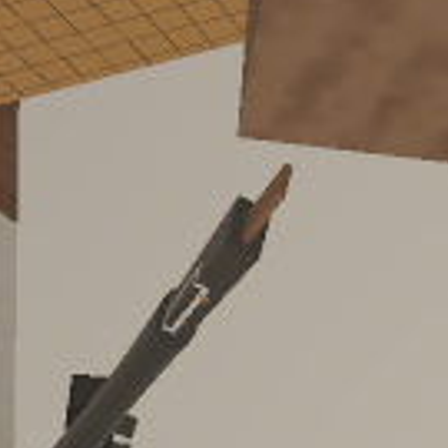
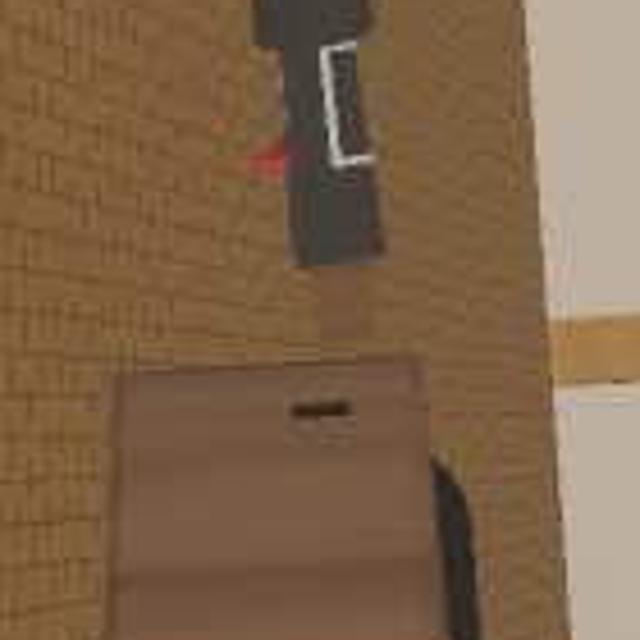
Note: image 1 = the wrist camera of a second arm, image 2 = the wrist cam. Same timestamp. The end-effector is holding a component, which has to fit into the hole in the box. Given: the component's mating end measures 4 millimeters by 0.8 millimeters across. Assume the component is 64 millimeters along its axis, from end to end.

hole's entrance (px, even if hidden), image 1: (298, 88)
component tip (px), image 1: (285, 179)
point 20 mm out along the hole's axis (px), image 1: (270, 225)
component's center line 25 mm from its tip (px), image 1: (179, 316)
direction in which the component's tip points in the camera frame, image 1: [0.50, -0.55, -0.67]
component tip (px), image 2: (348, 339)
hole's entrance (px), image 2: (321, 410)
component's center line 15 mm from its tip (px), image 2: (328, 163)
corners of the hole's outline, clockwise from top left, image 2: (291, 405), (350, 401), (350, 415), (292, 418)
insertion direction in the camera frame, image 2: [0.11, 0.64, 0.76]
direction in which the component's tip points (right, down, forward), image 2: [0.11, 0.85, 0.52]
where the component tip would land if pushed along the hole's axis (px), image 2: (358, 410)
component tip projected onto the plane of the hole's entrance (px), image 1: (300, 111)

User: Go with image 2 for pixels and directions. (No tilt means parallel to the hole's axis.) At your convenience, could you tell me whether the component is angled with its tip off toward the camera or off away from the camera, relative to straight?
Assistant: Toward

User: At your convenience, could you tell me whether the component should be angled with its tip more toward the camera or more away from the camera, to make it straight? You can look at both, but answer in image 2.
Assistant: Away

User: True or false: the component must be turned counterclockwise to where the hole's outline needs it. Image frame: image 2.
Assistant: False

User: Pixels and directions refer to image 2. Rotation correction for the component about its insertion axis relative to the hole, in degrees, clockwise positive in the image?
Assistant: +10

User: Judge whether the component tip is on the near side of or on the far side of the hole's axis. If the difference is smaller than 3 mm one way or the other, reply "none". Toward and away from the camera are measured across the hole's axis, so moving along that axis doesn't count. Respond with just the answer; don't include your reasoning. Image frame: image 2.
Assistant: none

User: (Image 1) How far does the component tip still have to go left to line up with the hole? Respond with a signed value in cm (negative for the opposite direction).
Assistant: 0.05
